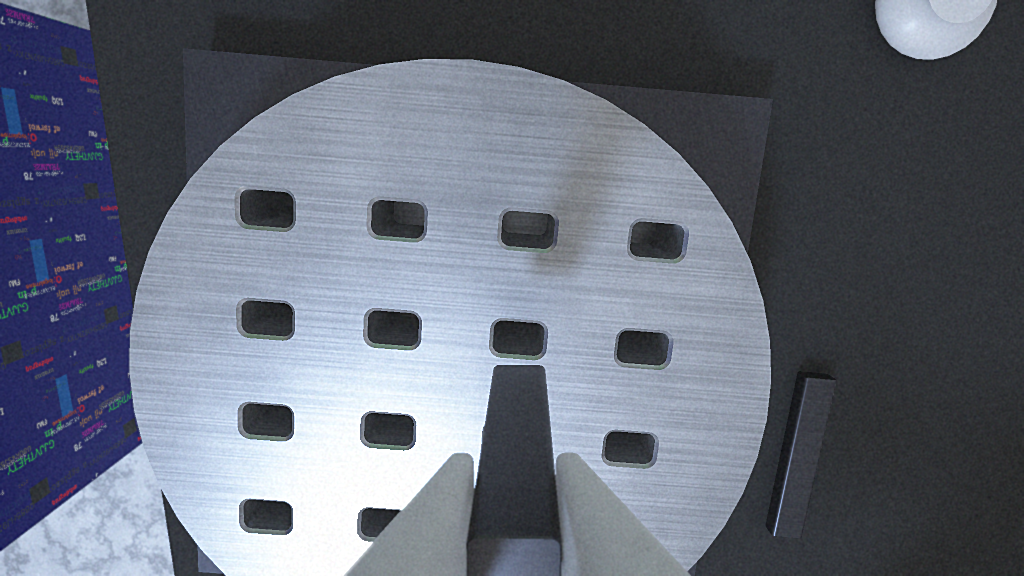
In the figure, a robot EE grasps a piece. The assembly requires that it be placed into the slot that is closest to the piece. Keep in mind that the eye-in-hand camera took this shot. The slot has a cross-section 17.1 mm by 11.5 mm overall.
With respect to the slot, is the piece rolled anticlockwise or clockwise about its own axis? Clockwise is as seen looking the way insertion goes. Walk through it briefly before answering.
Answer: Across its tip, its midline runs from (493, 379) to (545, 380)
Matched to the slot, that would run from (493, 377) to (545, 382)
So it's rolled about 5° anticlockwise
So: Anticlockwise

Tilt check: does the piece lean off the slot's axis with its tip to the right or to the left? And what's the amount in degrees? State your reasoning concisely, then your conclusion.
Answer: Tip at (519, 379)
50 mm back along its center line: (516, 470)
If it were straight, that would be at (522, 470)
The difference has a component of 5.7 px to the left
At about 5.09 px/mm, that's 5.7 / 5.09 = 1.1 mm
Its back end leans asin(1.1 / 50) = 1° that way, so its tip points to the right
So: Right, 1°

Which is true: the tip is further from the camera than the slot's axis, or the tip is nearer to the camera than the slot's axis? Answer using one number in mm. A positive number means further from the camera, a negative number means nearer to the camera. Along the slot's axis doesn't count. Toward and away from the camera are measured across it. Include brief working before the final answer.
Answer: Tip at (519, 379), slot at (518, 339)
Gap along the axis ≈ 35.0 mm
Pushed straight in, it lands at (518, 342)
Its miss has a component of 3.4 px further from the camera
Scale that way ≈ 2.87 px/mm
Offset = 3.4 / 2.87 = 1.2 mm
So: +1.2
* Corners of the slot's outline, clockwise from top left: (494, 320), (545, 324), (542, 357), (491, 353)
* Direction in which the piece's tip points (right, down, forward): [0.02, -0.21, 0.98]
